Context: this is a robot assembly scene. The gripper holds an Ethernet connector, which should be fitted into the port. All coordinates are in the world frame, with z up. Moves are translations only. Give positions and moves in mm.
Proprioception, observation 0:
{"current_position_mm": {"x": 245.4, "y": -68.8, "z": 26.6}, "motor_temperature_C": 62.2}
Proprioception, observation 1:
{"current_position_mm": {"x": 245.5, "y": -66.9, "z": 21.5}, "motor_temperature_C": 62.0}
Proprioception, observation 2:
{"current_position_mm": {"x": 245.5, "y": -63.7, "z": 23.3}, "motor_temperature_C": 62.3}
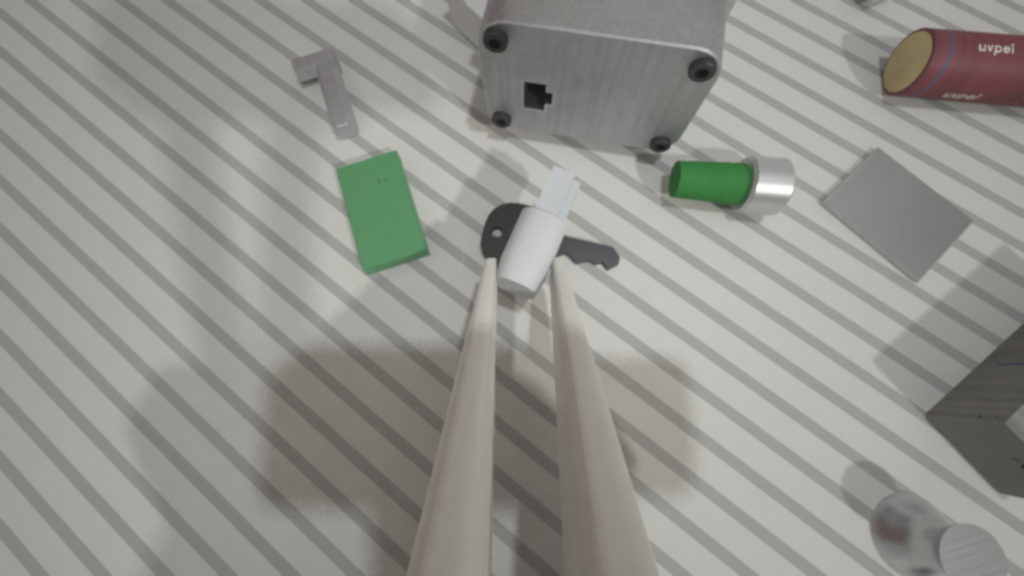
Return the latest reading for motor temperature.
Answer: 62.3 C
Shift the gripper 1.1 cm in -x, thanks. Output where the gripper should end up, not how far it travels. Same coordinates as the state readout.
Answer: {"x": 234.5, "y": -63.7, "z": 23.3}
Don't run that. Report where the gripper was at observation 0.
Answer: {"x": 245.4, "y": -68.8, "z": 26.6}
